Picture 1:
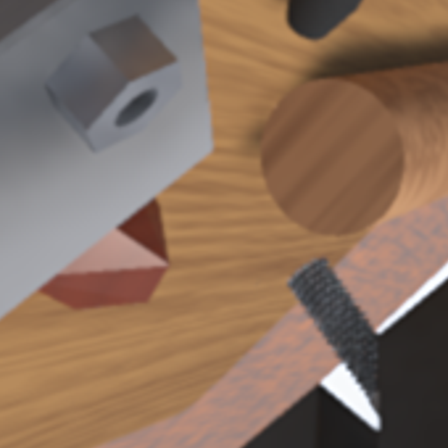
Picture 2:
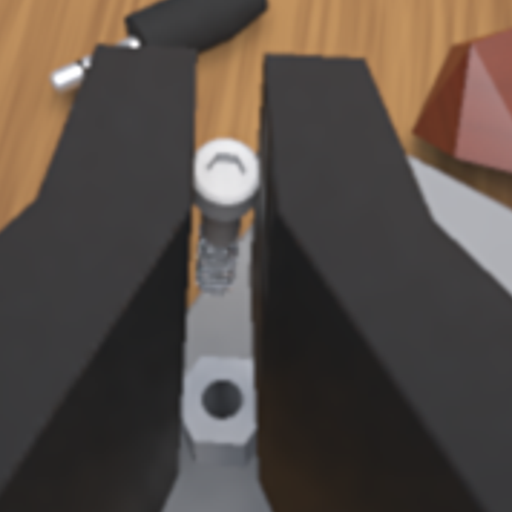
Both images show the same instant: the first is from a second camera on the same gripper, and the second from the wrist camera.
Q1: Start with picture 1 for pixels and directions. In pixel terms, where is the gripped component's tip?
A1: (305, 270)
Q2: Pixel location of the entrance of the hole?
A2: (136, 107)
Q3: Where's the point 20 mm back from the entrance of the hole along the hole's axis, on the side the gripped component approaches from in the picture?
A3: (298, 289)
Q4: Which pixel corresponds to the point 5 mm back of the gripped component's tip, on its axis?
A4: (340, 320)
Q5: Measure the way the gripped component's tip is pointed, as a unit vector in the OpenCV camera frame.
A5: [-0.57, -0.77, 0.29]
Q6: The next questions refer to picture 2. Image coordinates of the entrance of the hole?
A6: (222, 399)
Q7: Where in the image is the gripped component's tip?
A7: (214, 278)
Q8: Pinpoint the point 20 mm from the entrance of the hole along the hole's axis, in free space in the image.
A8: (215, 304)
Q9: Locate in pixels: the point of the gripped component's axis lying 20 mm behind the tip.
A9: (224, 186)
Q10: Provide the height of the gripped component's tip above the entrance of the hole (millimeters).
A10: 19 mm
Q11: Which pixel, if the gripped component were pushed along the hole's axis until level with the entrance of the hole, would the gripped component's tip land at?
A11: (221, 368)
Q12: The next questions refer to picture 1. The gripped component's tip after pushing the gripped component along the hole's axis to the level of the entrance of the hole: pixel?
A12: (158, 105)
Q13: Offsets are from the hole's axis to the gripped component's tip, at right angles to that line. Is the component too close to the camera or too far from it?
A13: Too far
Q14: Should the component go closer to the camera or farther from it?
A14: Closer
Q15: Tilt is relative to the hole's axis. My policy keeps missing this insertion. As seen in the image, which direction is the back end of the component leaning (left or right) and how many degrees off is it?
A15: Left, 7 degrees
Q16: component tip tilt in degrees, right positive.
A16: 7
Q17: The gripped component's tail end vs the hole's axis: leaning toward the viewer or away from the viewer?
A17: toward
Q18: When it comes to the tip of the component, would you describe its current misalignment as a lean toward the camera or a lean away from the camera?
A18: Away
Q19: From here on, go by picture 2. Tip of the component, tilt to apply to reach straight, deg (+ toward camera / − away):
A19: 7°
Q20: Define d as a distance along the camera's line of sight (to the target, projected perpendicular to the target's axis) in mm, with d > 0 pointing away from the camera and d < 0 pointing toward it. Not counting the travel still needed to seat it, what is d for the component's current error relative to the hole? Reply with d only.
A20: 3
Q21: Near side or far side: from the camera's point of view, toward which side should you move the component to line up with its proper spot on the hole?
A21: Near side
